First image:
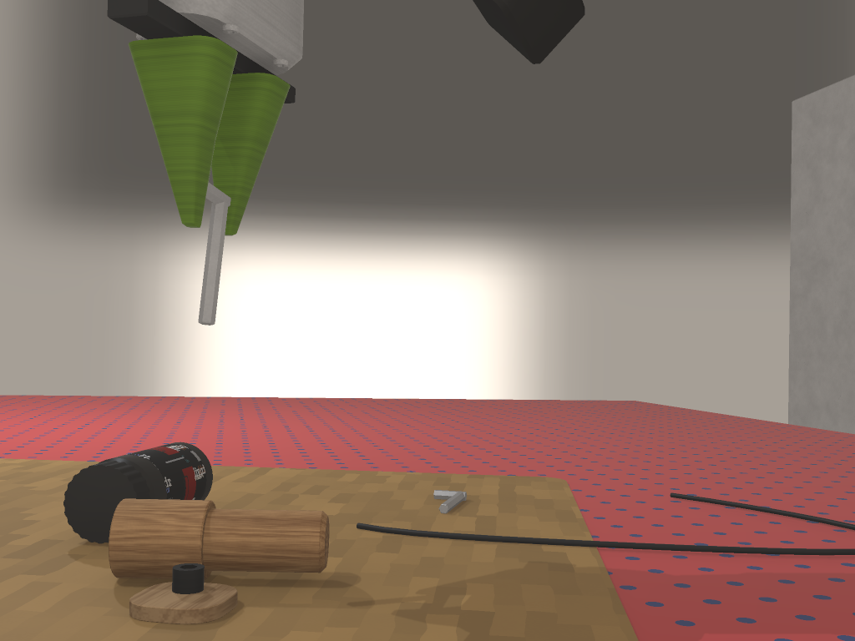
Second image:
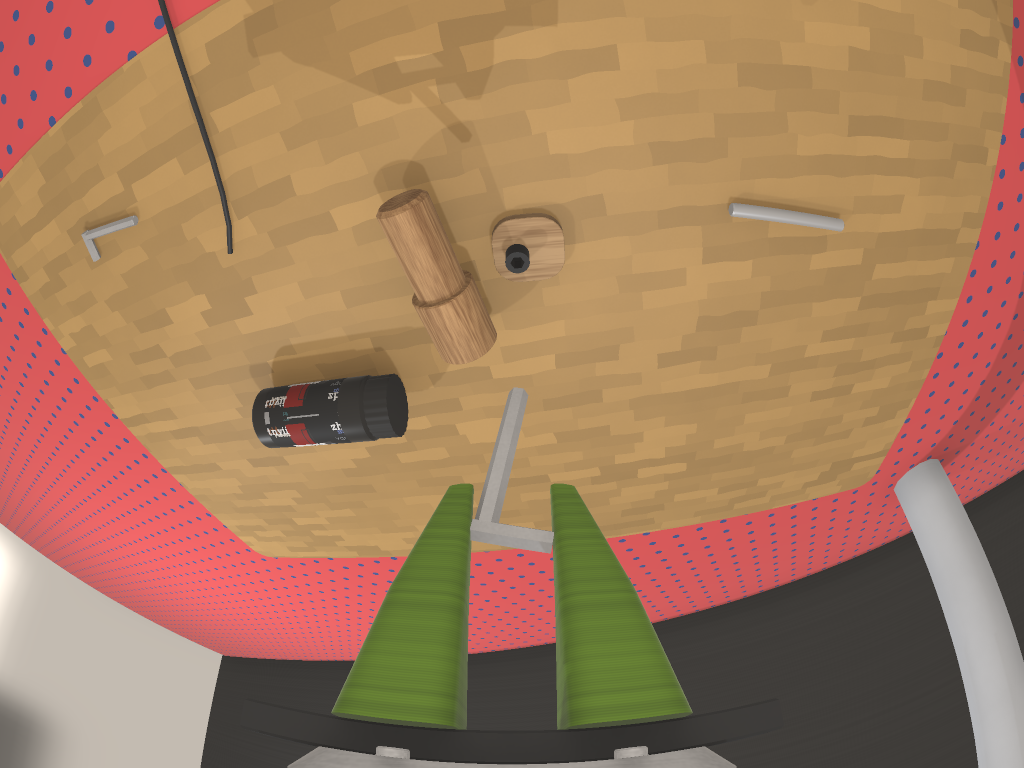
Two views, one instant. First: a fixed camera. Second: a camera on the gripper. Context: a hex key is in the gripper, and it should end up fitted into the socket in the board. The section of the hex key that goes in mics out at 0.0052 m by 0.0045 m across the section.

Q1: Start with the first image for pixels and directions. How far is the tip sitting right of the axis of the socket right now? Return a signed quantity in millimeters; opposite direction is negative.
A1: 3
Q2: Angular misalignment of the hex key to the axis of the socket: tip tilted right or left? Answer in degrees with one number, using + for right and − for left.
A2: -5
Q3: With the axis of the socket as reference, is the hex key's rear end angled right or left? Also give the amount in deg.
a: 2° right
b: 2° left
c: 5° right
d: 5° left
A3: c
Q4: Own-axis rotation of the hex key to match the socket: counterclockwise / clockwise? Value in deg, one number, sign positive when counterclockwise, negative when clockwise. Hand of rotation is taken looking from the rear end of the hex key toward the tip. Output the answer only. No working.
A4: 6
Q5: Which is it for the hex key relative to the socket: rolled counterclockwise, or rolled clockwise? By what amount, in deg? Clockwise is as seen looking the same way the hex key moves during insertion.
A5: 6° clockwise
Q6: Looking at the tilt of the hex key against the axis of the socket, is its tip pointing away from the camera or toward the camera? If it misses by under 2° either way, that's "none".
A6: Toward
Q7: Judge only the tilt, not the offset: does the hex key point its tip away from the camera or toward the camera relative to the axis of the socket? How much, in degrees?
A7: 10° toward
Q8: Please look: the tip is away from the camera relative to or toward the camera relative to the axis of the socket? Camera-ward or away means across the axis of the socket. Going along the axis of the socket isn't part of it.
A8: Toward
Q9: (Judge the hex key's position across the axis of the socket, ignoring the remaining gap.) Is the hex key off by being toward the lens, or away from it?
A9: Toward the lens, 2 mm.
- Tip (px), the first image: (206, 323)
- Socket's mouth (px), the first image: (188, 566)
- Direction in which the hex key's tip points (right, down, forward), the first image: [-0.06, 0.98, -0.21]
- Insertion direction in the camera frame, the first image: [-0.02, 1.00, -0.02]
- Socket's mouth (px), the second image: (517, 262)
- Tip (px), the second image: (518, 393)
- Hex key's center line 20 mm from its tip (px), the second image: (504, 452)
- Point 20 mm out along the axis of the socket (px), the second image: (518, 289)
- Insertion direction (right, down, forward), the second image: [0.00, -0.69, 0.72]
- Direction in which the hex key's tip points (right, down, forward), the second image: [0.18, -0.69, 0.70]
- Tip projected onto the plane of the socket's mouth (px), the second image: (516, 254)
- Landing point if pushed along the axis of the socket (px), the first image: (199, 567)
